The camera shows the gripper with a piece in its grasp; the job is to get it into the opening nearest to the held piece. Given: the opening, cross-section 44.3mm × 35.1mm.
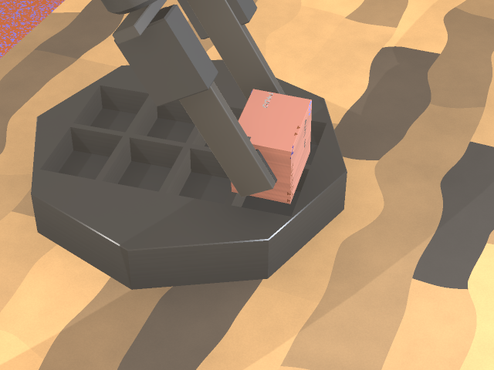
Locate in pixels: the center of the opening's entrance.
[271, 186]

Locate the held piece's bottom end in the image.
[271, 171]

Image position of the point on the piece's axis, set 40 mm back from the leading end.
[271, 119]

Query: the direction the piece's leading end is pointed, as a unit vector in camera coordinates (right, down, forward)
[0.02, 0.70, 0.72]

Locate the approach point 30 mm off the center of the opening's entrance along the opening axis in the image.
[272, 145]

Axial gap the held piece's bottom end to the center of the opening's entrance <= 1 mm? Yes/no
no

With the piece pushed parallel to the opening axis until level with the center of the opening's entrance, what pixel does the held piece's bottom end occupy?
[271, 186]

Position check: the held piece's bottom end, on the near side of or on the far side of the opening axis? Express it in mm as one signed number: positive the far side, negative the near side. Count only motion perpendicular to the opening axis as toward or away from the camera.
0

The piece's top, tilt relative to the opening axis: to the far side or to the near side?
near side

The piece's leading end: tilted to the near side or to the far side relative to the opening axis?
far side
